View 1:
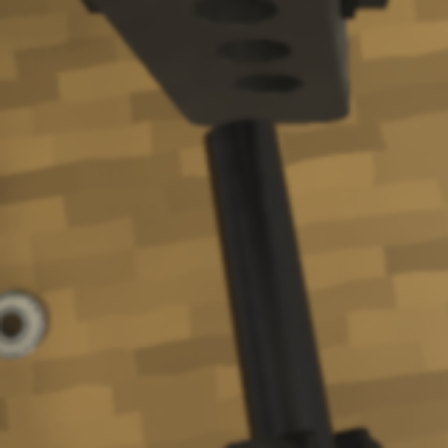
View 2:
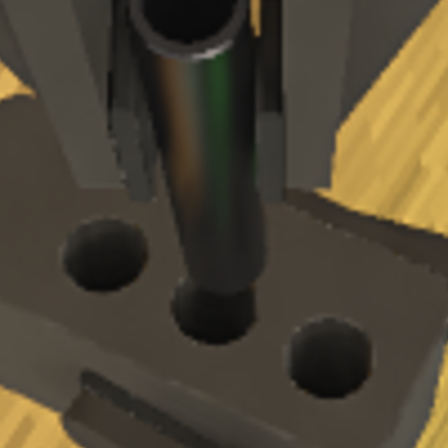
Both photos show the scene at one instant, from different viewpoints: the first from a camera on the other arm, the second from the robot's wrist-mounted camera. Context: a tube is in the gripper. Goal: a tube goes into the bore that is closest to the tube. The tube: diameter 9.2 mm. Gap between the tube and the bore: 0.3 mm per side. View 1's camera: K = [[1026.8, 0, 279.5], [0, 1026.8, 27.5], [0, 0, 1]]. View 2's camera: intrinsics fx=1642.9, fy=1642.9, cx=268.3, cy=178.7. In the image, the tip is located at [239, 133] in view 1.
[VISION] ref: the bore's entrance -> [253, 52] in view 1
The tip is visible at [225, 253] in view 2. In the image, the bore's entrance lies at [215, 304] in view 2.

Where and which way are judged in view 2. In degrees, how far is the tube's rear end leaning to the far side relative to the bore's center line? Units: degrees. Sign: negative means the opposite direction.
-11.2
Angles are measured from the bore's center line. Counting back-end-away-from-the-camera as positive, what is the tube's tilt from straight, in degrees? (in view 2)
-11.2 degrees
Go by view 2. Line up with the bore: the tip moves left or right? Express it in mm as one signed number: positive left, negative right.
2
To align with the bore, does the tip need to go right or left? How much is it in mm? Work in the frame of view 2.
left, 2 mm
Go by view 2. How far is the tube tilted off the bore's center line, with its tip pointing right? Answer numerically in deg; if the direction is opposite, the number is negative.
1.4
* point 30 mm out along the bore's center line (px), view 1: [253, 294]
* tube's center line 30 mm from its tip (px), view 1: [283, 385]
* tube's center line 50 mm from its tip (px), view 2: [200, 78]
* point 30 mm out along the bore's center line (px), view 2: [204, 172]
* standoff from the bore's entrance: 11 mm
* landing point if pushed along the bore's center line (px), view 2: [228, 296]
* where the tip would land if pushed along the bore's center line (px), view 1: [240, 50]
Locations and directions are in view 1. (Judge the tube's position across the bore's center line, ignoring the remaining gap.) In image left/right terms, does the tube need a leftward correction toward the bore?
No
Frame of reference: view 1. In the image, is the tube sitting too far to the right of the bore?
No
